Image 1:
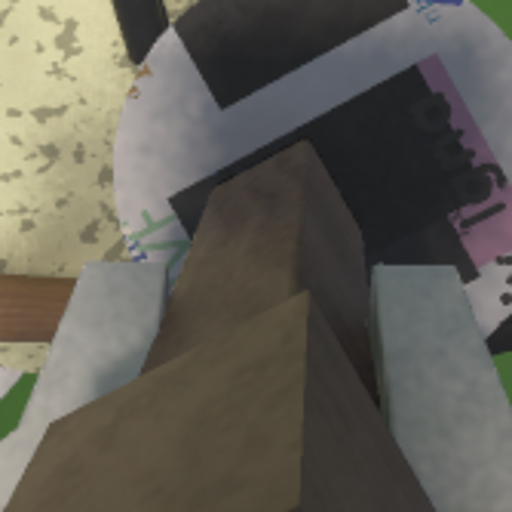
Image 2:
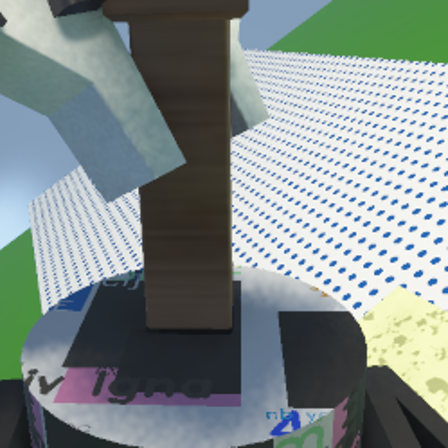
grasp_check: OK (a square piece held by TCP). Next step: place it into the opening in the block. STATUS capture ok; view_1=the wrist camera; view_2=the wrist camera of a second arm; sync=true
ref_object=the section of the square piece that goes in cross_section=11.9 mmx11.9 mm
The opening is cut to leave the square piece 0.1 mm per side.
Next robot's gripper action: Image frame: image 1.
It's lined up and straight, so slide it straight in.
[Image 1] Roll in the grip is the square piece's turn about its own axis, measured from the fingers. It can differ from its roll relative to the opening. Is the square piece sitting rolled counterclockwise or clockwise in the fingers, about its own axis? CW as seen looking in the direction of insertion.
counterclockwise
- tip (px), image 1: (286, 213)
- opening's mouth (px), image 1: (286, 210)
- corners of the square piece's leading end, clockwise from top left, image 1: (209, 190), (307, 137), (364, 235), (265, 287)
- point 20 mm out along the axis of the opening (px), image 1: (275, 297)
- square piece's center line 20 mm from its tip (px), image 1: (275, 301)
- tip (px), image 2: (192, 307)
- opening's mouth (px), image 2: (191, 312)
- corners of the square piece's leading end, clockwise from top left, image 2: (156, 288), (232, 289), (231, 329), (146, 328)
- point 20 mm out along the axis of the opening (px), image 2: (187, 183)
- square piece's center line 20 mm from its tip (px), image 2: (187, 177)
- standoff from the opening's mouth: 0.9 mm
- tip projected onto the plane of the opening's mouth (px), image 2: (192, 312)
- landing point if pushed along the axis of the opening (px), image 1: (286, 210)
